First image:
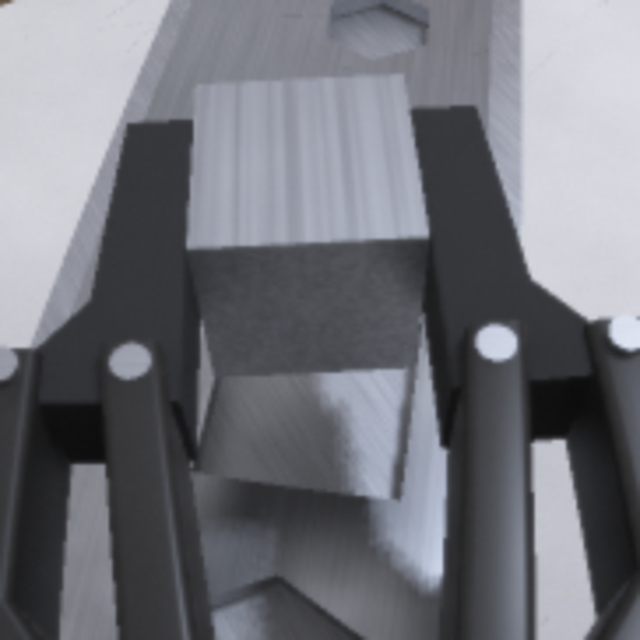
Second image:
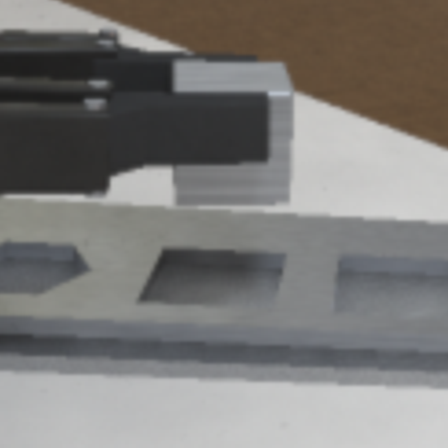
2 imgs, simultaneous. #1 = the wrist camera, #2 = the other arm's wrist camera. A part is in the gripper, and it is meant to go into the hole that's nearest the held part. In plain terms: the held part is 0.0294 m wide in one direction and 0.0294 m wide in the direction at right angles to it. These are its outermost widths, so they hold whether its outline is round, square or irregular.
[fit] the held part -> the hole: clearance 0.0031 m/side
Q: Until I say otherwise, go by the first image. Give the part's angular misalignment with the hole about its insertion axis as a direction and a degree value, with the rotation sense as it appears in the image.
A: anticlockwise 11 deg
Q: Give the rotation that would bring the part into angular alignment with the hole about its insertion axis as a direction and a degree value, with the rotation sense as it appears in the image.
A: clockwise 11 deg
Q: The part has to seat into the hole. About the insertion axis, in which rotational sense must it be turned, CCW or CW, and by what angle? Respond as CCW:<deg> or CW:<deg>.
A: CW:11
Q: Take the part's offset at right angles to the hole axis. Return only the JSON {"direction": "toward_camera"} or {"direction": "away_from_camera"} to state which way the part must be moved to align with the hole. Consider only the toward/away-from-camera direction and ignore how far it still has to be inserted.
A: {"direction": "toward_camera"}
